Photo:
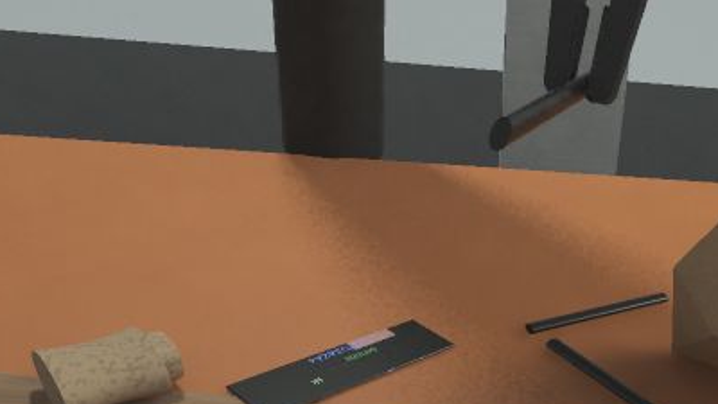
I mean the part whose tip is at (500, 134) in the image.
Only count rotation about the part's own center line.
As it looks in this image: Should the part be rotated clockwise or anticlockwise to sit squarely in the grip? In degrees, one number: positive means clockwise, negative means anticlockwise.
-19.9
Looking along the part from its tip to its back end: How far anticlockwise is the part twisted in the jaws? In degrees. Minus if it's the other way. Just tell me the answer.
-19.9
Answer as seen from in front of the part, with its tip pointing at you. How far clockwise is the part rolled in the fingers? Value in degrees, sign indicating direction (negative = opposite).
19.9
